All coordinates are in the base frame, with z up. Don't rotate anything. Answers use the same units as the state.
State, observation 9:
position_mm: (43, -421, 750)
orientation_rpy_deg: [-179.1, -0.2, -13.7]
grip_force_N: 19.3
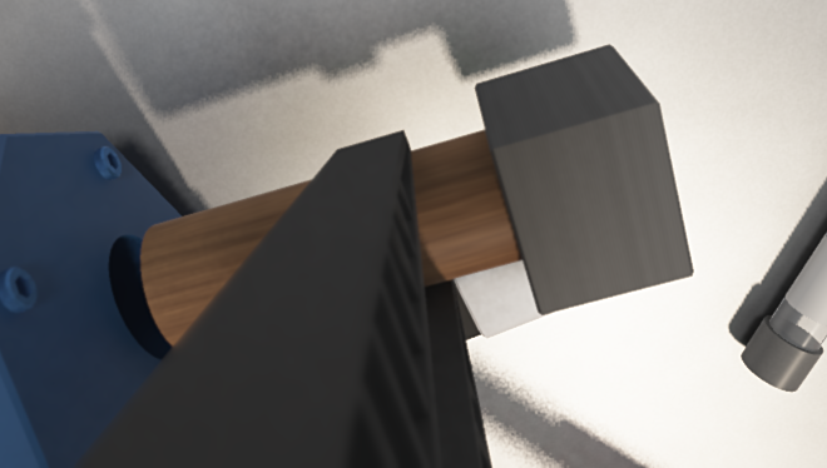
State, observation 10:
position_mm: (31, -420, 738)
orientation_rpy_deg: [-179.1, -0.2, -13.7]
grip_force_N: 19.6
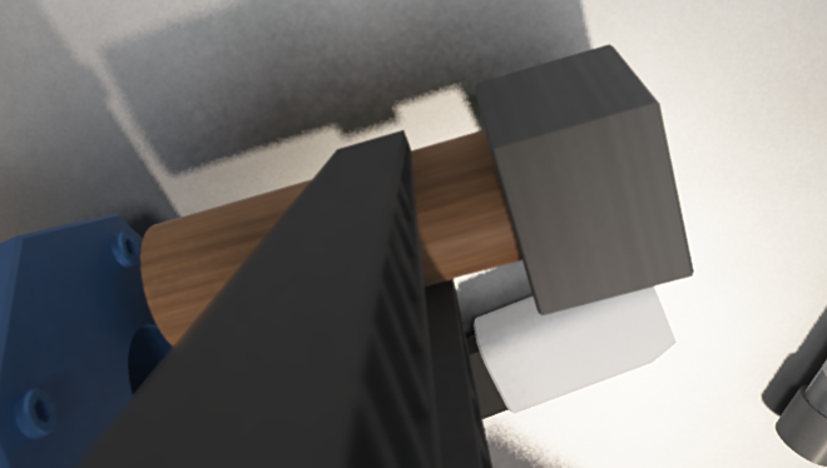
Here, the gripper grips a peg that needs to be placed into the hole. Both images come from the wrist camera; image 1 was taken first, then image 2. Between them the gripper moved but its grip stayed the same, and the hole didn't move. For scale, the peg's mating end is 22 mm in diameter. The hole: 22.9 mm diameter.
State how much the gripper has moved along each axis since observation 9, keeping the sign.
(-12, 1, -12)
